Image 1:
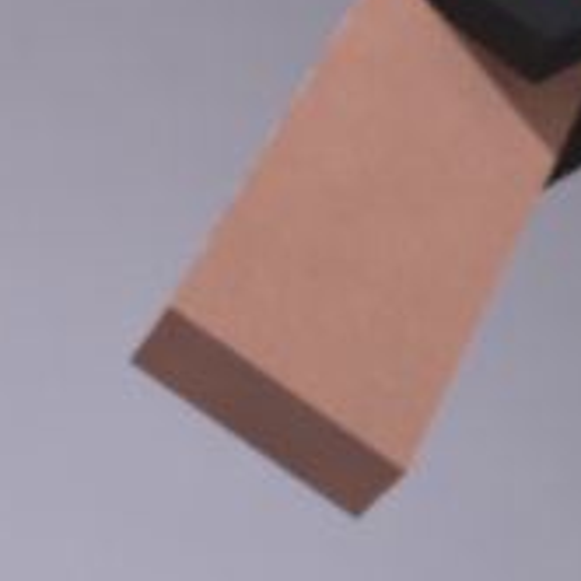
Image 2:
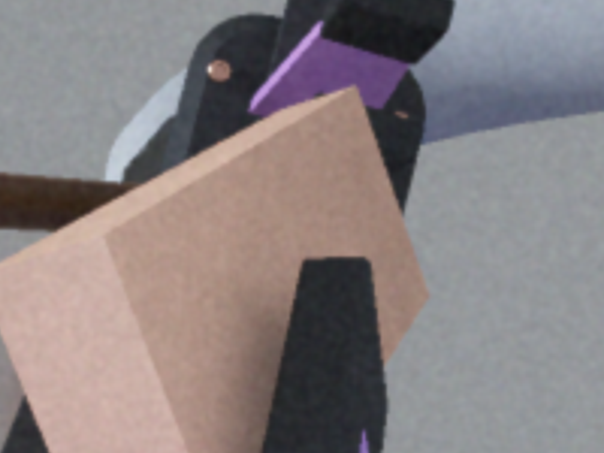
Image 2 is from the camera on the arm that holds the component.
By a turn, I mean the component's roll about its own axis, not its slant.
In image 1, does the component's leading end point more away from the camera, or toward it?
Toward
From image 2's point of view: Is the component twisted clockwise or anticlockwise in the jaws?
Anticlockwise
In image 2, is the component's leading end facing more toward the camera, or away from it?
Away
